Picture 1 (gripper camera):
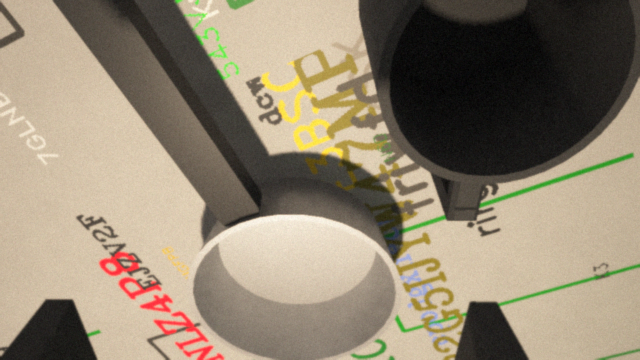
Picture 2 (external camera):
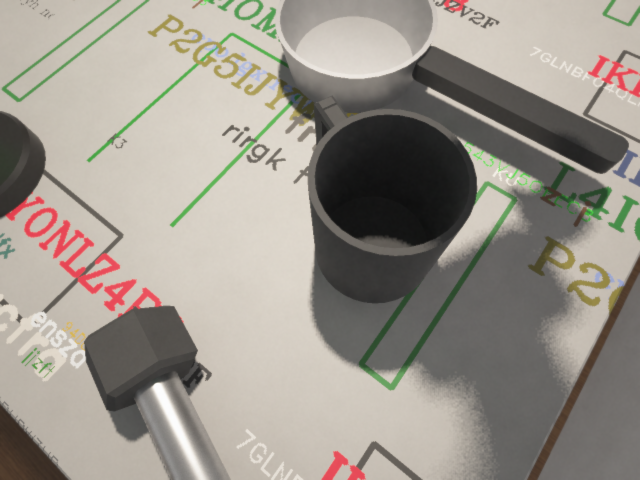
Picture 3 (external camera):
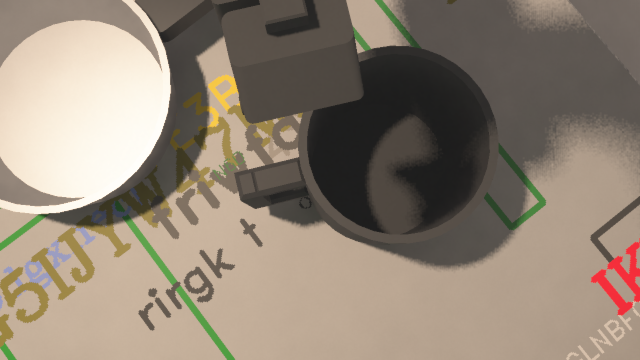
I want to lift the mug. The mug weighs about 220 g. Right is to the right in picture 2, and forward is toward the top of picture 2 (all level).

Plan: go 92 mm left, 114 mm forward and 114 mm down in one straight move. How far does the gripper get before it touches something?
All the way
